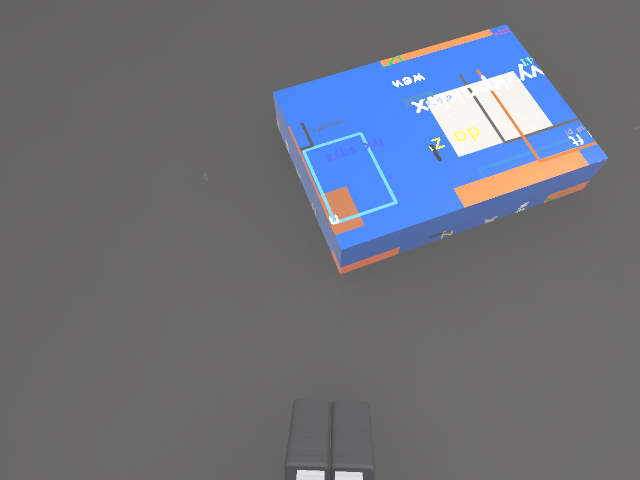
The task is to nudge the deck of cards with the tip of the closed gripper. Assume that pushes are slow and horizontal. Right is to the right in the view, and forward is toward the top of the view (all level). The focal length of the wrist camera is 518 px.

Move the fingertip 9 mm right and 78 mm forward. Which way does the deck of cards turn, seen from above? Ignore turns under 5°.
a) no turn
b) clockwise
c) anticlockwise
b

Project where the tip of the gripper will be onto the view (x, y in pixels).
[358, 164]

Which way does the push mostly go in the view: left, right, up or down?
up

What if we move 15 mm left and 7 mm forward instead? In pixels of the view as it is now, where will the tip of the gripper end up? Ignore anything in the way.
[270, 403]
